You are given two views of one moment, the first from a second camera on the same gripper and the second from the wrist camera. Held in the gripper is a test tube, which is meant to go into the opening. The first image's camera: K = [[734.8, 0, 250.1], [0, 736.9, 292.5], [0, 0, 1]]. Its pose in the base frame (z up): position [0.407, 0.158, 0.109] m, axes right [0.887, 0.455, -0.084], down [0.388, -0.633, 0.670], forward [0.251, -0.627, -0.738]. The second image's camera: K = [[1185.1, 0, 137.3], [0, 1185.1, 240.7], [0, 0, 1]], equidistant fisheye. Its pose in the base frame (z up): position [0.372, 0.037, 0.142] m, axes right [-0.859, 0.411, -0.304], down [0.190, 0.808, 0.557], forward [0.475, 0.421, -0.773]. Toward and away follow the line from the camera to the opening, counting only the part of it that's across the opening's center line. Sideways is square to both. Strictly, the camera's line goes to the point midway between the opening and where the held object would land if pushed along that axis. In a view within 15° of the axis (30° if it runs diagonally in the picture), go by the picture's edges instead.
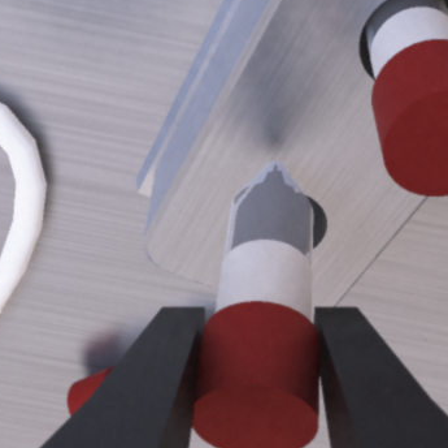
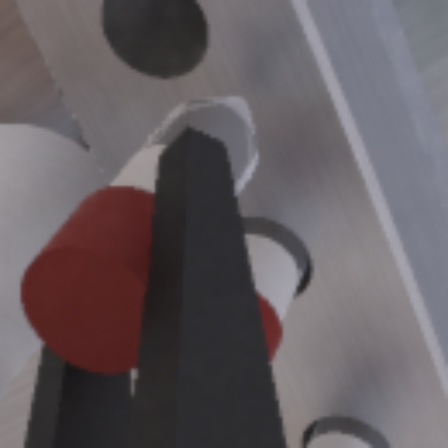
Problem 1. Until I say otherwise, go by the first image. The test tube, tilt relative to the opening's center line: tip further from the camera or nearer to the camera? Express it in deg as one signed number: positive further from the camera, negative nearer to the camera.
-2
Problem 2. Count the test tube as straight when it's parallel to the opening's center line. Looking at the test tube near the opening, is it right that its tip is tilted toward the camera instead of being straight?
Yes
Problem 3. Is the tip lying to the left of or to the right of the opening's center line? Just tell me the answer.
left
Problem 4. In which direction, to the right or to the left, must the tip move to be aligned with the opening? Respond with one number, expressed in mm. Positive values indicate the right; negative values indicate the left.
1.1
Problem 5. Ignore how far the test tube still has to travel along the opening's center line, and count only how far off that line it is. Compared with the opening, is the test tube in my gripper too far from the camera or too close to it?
It's too close to the camera.
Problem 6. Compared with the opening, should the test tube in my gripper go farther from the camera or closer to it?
It should go farther from the camera.
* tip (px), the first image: [275, 168]
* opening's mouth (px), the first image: [284, 226]
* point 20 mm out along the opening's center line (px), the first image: [286, 302]
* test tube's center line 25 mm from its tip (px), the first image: [266, 274]
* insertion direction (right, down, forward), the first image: [0.01, -0.70, 0.71]
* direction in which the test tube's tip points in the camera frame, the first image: [0.08, -0.73, 0.68]
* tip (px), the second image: [236, 107]
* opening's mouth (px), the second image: [154, 27]
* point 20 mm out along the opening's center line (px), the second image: [96, 95]
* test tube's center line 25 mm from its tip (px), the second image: [173, 194]
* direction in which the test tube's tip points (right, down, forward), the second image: [0.37, -0.51, 0.78]
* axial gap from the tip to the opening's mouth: 4.0 mm
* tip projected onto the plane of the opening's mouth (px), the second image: [245, 94]
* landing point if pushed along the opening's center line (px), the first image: [275, 155]
